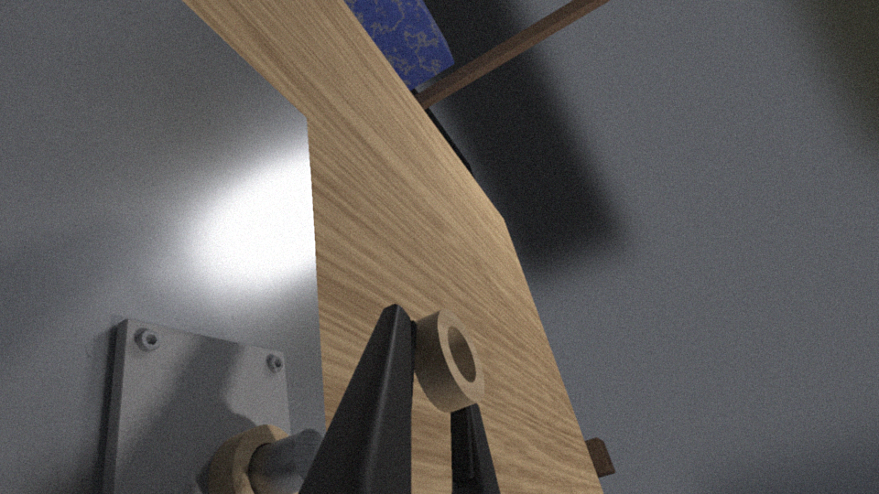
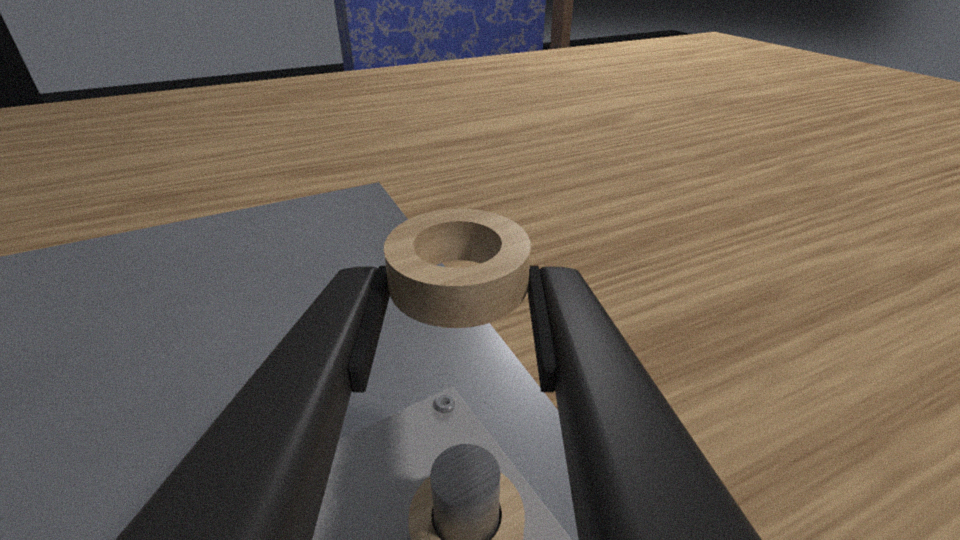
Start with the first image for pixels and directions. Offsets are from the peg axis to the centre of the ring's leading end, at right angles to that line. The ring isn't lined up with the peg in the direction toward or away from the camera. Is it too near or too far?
Too far
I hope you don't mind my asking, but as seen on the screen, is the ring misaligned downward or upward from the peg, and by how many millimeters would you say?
Upward, 10.7 mm
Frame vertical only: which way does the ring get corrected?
Toward the bottom
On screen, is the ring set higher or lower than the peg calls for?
higher
